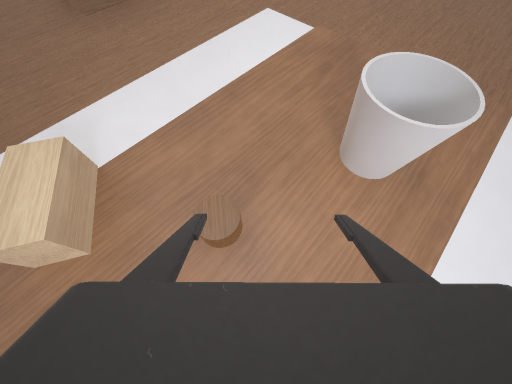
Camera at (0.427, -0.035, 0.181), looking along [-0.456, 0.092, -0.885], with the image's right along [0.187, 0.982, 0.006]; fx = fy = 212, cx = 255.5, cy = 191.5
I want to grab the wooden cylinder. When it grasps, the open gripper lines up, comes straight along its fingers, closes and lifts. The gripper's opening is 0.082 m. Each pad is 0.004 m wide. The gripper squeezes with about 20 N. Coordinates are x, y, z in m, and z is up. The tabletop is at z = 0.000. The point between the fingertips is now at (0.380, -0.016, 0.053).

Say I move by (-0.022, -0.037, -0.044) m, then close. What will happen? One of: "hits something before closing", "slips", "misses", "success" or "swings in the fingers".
success
